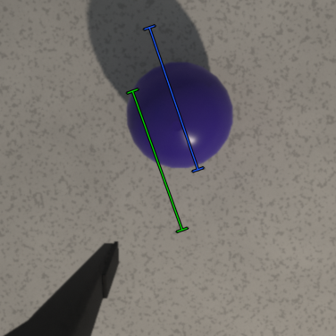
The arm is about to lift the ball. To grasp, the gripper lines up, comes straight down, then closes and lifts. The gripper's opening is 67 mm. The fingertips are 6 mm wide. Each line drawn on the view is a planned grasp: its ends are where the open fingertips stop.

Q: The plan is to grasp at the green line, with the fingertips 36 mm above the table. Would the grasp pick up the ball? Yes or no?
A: No
